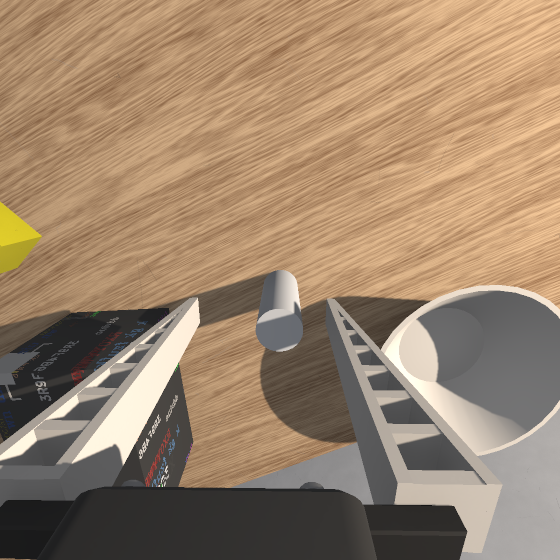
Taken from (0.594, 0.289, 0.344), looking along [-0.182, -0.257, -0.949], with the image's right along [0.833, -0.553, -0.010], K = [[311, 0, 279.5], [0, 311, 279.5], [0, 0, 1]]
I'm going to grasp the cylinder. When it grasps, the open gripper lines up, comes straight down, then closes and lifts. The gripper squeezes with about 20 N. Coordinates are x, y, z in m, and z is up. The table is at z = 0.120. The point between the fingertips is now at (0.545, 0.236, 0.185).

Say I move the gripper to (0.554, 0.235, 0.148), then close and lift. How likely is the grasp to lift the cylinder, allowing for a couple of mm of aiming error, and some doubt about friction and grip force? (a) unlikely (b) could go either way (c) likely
b

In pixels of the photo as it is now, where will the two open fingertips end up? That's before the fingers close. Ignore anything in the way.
(224, 280) and (331, 281)

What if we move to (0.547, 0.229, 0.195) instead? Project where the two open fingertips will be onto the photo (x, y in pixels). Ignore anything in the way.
(205, 325) and (339, 326)

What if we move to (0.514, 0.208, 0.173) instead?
(192, 360) and (304, 361)

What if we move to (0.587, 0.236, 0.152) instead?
(263, 256) and (376, 257)

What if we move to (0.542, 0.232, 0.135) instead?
(217, 288) and (316, 288)
